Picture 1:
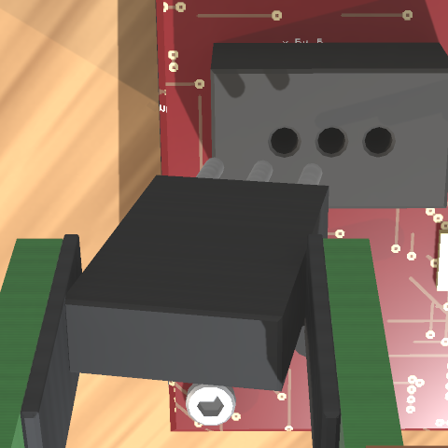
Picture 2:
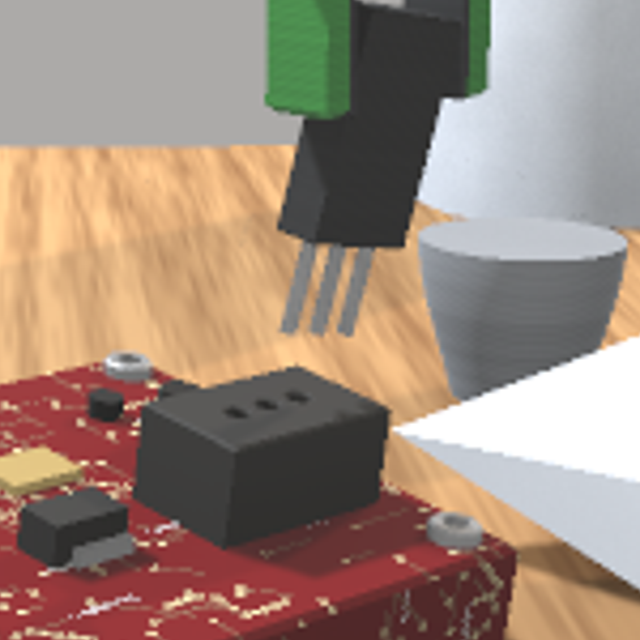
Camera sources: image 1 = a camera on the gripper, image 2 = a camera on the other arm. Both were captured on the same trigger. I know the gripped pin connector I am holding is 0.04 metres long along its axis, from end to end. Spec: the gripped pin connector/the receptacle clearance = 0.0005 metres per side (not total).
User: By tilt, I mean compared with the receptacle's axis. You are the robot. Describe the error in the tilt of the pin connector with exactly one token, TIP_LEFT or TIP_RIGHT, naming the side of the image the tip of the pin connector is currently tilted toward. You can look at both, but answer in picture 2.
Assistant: TIP_LEFT
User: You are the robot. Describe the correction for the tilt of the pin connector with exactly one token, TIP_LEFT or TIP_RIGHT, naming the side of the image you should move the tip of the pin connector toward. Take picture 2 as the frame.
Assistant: TIP_RIGHT
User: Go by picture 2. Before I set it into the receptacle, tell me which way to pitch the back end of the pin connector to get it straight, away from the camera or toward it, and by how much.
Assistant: Toward the camera by 8.1°
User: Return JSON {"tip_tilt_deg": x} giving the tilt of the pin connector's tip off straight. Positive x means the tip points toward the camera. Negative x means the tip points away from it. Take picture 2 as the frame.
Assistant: {"tip_tilt_deg": 8.1}
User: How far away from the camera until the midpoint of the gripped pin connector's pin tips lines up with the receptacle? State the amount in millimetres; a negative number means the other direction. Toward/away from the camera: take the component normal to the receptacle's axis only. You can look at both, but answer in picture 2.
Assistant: -6.0
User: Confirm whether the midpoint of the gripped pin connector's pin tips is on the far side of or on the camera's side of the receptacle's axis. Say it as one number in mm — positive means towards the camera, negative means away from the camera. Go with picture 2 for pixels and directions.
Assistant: -6.0
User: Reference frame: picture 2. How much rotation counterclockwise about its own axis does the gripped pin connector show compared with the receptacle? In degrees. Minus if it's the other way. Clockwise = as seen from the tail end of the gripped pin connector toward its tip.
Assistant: -0.2
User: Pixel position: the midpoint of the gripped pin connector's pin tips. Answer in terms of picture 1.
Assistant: (263, 169)
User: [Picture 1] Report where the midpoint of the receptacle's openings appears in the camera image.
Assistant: (331, 141)
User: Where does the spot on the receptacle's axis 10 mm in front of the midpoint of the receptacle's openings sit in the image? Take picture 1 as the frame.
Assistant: (338, 171)
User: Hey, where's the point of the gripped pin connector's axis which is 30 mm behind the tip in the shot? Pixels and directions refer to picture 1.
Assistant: (199, 292)
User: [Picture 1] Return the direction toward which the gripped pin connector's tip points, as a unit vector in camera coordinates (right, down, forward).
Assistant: [0.18, -0.40, 0.90]
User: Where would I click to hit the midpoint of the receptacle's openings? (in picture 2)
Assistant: (268, 404)
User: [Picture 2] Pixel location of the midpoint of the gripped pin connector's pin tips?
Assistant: (316, 333)
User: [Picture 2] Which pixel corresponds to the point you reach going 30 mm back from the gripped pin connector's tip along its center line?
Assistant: (379, 88)
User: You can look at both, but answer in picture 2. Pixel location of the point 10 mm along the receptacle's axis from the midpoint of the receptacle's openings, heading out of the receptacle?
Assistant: (278, 325)
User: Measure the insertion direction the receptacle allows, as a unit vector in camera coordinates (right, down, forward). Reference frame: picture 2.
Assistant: [-0.09, 0.94, 0.33]
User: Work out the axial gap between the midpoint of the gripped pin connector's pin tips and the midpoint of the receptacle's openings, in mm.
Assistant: 7.4 mm
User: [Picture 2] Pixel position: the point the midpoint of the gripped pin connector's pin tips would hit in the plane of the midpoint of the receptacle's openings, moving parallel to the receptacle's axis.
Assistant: (308, 391)
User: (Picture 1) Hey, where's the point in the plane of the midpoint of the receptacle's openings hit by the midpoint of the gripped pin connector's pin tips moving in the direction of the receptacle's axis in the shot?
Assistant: (262, 147)
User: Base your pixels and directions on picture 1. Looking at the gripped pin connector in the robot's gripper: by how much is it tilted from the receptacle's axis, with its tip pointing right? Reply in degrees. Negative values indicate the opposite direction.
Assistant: 10.5
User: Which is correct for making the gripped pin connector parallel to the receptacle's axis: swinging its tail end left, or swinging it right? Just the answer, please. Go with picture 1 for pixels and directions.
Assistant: Right
